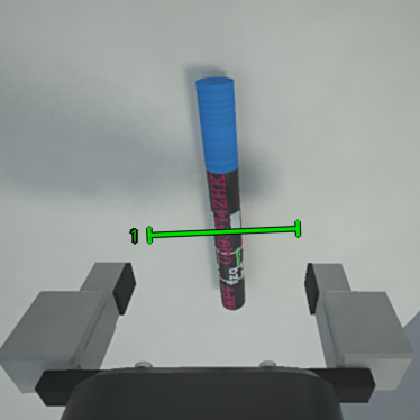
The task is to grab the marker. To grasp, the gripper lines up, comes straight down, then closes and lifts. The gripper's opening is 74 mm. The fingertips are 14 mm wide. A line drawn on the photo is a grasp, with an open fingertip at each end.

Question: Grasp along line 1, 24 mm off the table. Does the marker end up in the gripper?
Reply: No.
